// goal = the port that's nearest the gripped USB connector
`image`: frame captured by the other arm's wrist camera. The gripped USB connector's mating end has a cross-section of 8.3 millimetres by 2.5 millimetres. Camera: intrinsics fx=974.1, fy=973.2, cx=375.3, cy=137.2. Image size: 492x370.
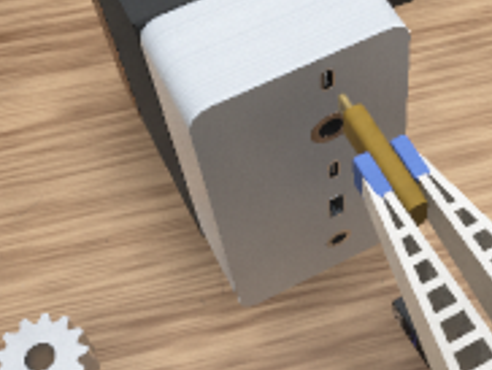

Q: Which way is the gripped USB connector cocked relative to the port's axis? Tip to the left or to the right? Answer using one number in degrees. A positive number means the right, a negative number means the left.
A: 0
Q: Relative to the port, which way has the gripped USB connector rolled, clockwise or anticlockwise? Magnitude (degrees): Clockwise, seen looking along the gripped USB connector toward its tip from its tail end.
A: Hard to tell from this view: probably between 22 degrees clockwise and 20 degrees anticlockwise. I'd look again from closer, or from another side.
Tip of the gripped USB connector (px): [341, 101]
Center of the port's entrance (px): [327, 79]
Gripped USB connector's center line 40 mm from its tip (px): [410, 205]
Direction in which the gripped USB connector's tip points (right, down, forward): [-0.49, -0.73, 0.47]
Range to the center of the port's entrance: 29.3 cm
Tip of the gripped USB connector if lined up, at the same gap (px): [341, 101]
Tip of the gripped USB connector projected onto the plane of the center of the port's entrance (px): [327, 79]
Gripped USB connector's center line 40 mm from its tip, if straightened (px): [409, 205]
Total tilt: 0 degrees
